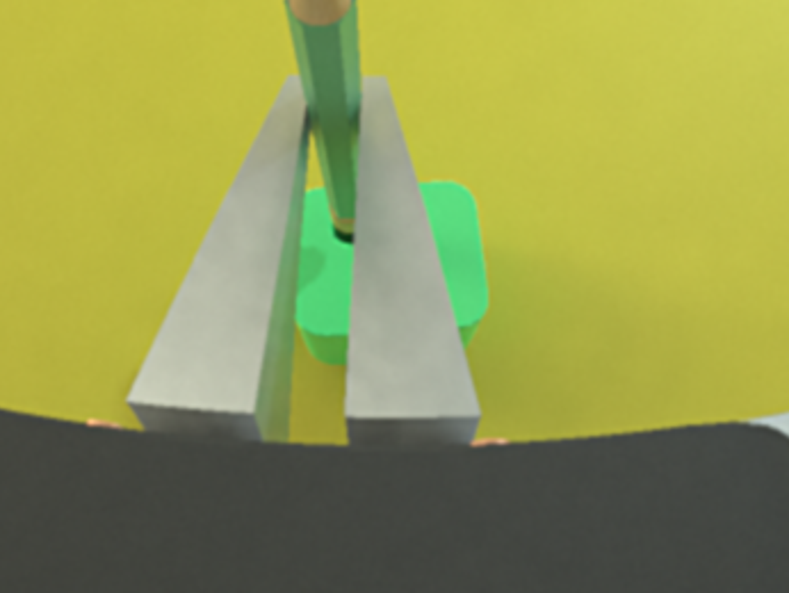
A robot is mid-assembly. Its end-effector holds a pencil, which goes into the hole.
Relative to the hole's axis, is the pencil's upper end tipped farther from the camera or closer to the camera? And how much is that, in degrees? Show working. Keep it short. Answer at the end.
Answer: If it were straight, the pencil would be seen about 23° from end-on
It's seen about 17° from end-on
Its upper end leans 23 - 17 = 6° closer to the camera, so its leading end points farther from the camera
=> 6° closer
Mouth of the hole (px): (351, 225)
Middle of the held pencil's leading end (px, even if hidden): (350, 215)
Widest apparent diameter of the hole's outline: 39 px
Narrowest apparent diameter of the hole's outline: 36 px
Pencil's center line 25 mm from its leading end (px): (345, 181)
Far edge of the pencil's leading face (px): (348, 201)
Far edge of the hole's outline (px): (349, 208)
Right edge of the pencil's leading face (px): (364, 214)
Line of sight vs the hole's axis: 23°
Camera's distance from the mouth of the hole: 17.9 cm
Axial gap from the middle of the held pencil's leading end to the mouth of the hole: 6.6 mm
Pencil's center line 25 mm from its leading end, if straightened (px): (346, 168)
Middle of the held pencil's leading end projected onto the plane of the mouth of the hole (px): (351, 225)
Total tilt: 7°
